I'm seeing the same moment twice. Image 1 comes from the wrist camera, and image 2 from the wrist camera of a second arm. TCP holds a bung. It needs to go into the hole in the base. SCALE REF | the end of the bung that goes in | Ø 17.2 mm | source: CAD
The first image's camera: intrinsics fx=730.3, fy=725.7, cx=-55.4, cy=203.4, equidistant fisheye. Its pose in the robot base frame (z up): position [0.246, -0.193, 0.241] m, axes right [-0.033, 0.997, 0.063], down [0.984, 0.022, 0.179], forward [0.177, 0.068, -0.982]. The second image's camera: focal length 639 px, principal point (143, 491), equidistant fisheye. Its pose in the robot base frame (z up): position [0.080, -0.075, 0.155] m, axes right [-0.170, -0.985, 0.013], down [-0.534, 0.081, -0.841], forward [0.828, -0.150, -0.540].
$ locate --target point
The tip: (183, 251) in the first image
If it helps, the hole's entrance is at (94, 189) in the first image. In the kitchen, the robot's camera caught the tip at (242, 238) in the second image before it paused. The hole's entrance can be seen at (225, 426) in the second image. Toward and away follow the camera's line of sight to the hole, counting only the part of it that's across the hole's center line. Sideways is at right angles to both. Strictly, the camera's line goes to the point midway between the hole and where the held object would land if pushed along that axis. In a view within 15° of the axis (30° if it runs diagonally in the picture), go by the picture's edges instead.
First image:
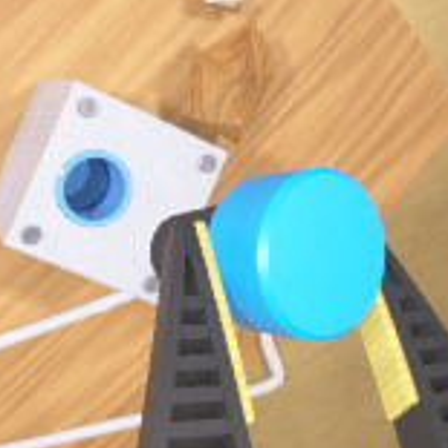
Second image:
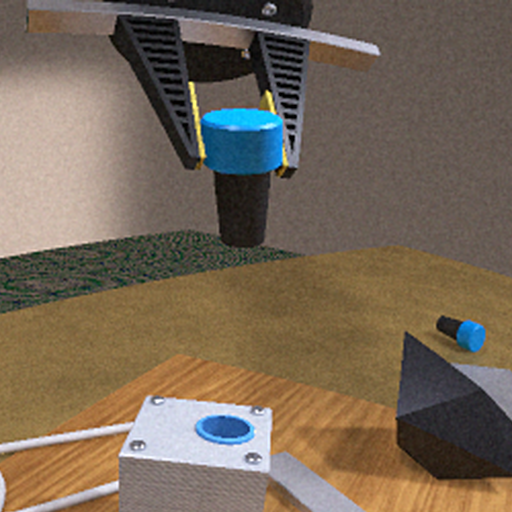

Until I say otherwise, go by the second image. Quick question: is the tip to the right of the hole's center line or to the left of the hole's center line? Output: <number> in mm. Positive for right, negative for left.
1
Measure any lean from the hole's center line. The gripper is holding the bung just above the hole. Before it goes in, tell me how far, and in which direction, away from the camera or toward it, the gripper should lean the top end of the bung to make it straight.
14.9 degrees, away from the camera
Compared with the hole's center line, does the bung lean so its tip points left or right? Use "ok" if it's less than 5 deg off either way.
ok
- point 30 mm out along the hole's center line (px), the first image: (128, 210)
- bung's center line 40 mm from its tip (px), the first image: (327, 254)
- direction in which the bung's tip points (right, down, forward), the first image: [-0.20, 0.05, 0.98]
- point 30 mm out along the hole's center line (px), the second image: (231, 348)
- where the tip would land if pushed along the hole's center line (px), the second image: (228, 425)
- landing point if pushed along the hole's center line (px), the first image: (90, 191)
